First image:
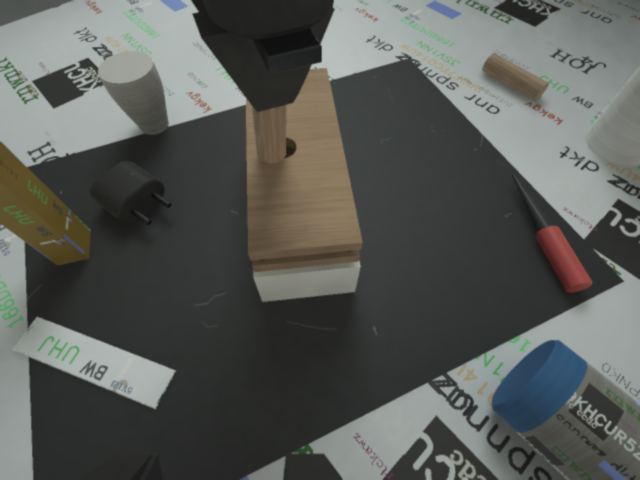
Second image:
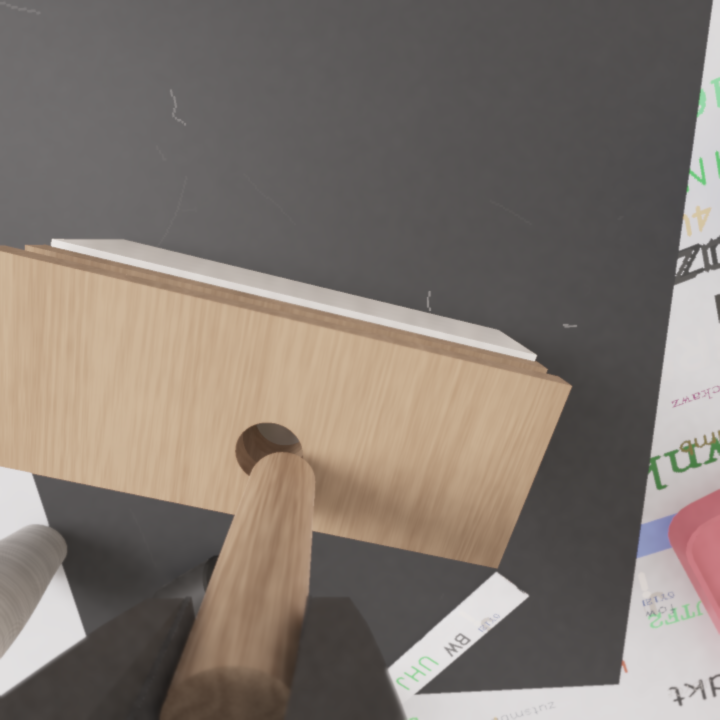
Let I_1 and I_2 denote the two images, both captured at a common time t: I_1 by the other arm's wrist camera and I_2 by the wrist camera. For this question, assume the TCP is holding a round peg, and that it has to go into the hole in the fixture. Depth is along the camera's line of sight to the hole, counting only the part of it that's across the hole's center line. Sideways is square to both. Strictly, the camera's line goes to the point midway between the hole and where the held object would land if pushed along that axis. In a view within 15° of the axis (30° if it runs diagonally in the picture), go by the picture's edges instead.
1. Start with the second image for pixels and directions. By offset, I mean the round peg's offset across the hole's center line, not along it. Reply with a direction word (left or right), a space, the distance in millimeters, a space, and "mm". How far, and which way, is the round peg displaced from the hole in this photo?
right 6.2 mm

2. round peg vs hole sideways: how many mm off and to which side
6.2 mm, right

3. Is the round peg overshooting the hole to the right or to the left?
right

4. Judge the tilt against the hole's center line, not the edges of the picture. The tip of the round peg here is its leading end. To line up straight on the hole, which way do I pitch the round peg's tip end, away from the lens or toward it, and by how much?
Toward the lens, 4.9°

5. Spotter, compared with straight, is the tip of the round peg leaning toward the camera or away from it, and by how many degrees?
Away from the camera, 4.9°

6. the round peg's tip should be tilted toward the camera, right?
yes

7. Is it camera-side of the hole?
No.

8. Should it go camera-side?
Yes.

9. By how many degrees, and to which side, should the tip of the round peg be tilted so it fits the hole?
2.9° to the right
